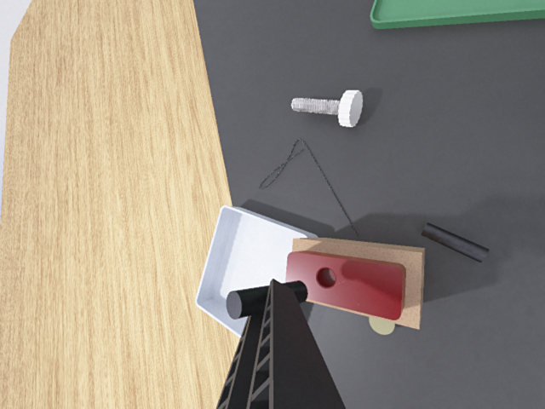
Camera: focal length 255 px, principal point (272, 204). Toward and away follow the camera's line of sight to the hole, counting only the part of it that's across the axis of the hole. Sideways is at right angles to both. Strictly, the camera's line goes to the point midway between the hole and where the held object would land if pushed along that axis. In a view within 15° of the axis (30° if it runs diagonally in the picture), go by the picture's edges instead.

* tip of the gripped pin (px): (299, 291)
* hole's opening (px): (325, 277)
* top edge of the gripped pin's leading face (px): (296, 280)
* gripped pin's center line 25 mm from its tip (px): (270, 297)
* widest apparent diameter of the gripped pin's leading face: 23 px
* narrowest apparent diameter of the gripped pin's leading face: 16 px
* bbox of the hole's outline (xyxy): [316, 268, 335, 287]
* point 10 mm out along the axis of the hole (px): (320, 279)
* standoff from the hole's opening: 35.1 mm
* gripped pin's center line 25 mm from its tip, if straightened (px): (279, 299)
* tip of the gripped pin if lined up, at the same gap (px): (306, 285)
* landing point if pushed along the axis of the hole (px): (320, 283)
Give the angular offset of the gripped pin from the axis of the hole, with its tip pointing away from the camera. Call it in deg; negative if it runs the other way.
-14
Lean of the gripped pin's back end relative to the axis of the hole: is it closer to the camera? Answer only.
no
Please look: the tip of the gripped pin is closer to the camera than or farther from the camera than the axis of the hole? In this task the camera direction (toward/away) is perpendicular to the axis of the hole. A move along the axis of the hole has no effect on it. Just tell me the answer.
farther
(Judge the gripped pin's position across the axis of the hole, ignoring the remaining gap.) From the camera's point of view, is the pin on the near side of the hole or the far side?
The far side.
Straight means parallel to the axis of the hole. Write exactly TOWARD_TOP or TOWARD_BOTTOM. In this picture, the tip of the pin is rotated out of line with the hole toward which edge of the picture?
TOWARD_BOTTOM
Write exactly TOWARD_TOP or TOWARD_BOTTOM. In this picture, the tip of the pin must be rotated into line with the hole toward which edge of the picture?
TOWARD_TOP
